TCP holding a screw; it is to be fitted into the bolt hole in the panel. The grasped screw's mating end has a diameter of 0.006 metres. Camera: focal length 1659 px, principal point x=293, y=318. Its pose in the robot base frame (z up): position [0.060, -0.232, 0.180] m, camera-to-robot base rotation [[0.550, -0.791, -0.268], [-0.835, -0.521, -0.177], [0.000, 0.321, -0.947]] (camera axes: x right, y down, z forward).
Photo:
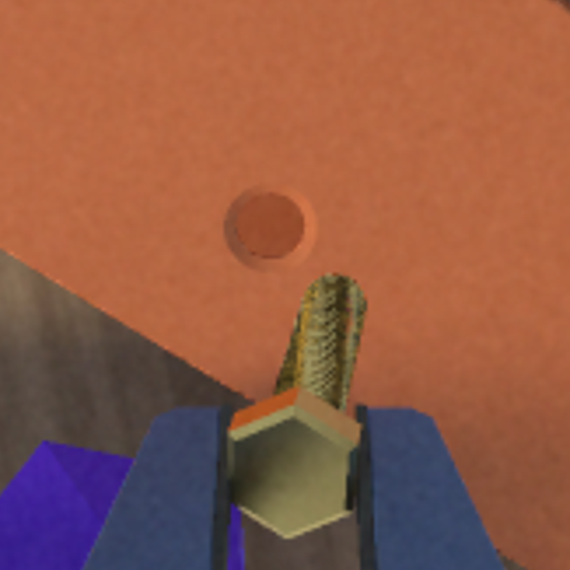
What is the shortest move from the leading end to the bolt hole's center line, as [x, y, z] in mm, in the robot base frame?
[-3.9, 5.0, 0.0]
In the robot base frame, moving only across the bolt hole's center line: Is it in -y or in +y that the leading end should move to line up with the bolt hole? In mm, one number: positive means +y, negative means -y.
5.0
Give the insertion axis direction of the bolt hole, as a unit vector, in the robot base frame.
[0.00, 0.00, -1.00]
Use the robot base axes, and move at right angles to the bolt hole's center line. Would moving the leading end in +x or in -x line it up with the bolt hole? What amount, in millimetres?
-x, 3.9 mm
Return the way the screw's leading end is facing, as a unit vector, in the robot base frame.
[0.08, -0.08, -0.99]
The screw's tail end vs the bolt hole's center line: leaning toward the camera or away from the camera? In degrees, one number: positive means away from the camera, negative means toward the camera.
1
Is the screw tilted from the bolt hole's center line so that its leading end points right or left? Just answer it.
Right
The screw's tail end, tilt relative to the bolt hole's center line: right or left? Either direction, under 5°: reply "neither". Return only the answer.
Left
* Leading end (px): x=335, y=302
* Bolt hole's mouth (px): x=270, y=228
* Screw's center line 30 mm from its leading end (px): x=300, y=435
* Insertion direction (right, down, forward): [0.00, -0.32, 0.95]
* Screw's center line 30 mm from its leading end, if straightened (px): x=344, y=426
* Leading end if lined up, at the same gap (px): x=266, y=306
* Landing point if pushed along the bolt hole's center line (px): x=329, y=224
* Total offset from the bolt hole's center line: 6.3 mm
